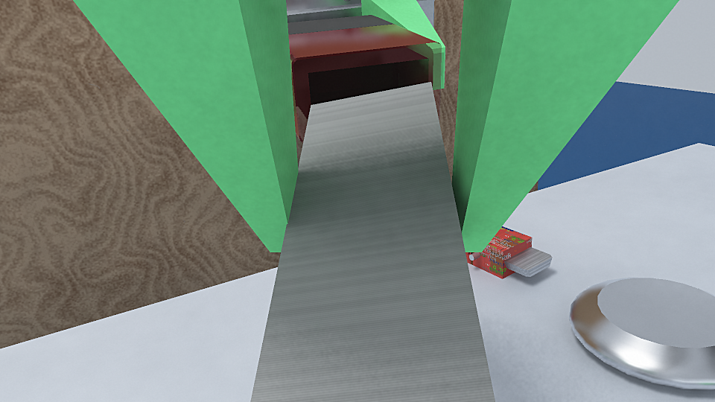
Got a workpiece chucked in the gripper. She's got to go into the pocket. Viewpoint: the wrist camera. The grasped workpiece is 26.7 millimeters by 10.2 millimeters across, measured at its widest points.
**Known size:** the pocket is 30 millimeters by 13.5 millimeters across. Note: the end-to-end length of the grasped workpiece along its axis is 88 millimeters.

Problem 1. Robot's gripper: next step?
Tilt the workpiece's rear end 18 degrees right and 11 degrees toward the top of the picture, pivoting on its tip. Twist it 11 degrees clockwise, as seen from its rear end. Shift the workpiece 2.7 mm right and 1.3 mm toward the top of the picture. Then slide it straight in.
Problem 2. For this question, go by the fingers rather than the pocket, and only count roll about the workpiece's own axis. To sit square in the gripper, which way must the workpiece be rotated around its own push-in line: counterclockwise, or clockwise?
It must be rotated clockwise, by 11 degrees.
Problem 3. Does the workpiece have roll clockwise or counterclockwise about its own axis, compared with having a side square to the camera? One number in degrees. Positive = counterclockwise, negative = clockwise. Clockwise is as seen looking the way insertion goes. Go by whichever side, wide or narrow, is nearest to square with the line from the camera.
+11
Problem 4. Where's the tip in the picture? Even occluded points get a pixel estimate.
[374, 112]
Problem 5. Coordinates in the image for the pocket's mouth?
[371, 93]
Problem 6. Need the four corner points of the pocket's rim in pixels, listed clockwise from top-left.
[308, 72], [428, 58], [427, 111], [313, 128]
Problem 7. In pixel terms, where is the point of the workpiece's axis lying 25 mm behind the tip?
[374, 177]
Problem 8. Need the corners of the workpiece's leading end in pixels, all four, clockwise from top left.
[314, 105], [428, 83], [434, 120], [324, 140]
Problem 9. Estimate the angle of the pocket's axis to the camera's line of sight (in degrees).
24
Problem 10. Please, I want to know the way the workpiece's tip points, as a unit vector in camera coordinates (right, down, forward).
[0.02, -0.62, 0.79]
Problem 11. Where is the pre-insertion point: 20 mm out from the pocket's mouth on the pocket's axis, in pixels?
[400, 118]
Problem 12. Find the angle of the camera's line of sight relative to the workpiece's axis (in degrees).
28
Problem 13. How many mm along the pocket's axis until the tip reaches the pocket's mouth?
10.9 mm
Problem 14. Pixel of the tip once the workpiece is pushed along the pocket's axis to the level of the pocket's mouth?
[360, 99]
